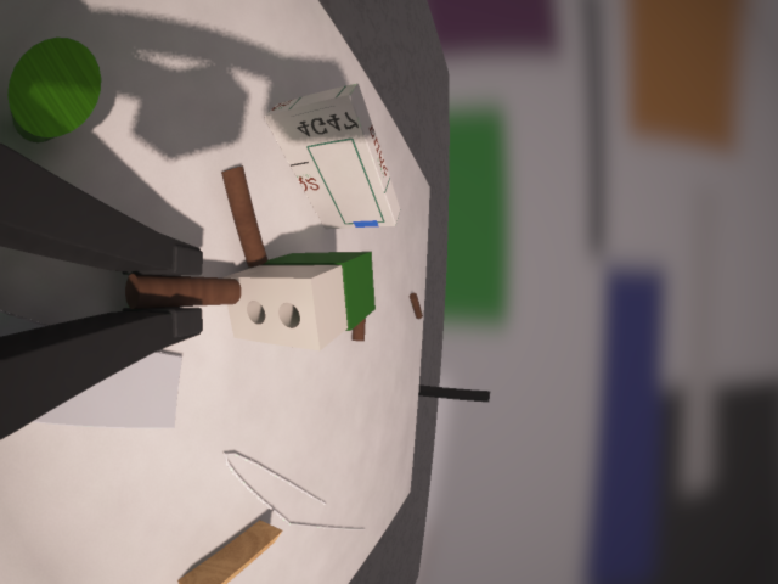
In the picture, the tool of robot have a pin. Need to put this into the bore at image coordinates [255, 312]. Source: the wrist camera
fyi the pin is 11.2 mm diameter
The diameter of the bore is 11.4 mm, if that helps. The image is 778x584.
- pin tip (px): [232, 291]
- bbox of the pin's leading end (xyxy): [224, 278, 241, 304]
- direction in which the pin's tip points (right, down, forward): [0.29, 0.00, 0.96]
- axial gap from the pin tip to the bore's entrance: 8.3 mm
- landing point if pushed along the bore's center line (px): [245, 286]
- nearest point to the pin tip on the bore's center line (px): [243, 318]
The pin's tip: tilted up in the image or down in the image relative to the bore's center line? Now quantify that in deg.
14° down
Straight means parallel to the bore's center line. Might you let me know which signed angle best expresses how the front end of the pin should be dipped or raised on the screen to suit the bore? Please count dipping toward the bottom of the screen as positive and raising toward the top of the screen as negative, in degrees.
-14°
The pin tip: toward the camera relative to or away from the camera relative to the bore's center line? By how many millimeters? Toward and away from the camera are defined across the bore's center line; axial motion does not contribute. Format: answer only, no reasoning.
0.1 mm away
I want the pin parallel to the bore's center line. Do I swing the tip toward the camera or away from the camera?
toward
